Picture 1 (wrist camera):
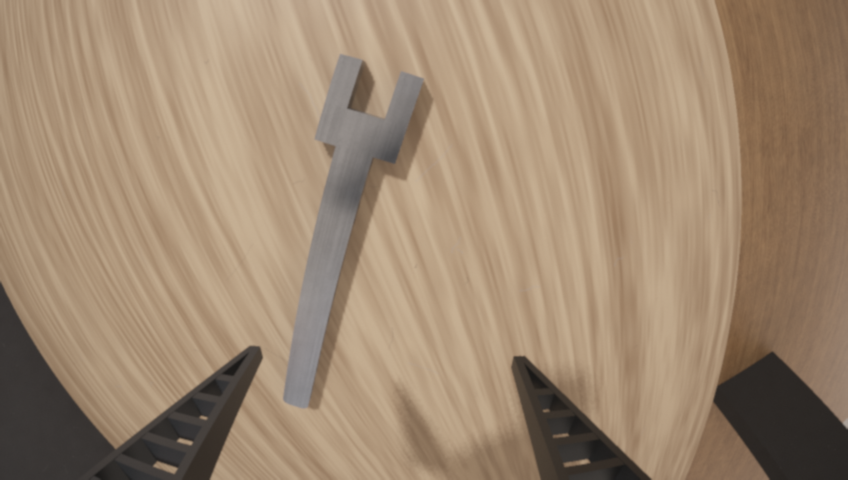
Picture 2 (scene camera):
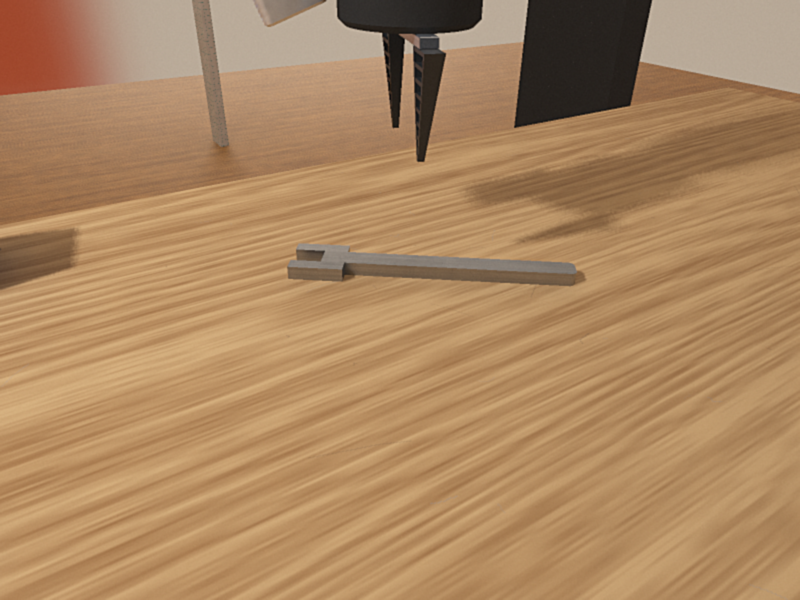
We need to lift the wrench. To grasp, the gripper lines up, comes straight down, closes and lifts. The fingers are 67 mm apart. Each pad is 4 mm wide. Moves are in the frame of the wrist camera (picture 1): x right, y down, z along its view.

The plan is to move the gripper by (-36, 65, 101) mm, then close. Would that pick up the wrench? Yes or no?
No

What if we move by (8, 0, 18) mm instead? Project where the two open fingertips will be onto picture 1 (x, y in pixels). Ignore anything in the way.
(307, 337) and (522, 342)

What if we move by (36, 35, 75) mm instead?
(407, 379) and (544, 376)

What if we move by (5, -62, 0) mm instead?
(280, 122) and (531, 127)

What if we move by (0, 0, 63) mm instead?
(322, 310) and (478, 314)
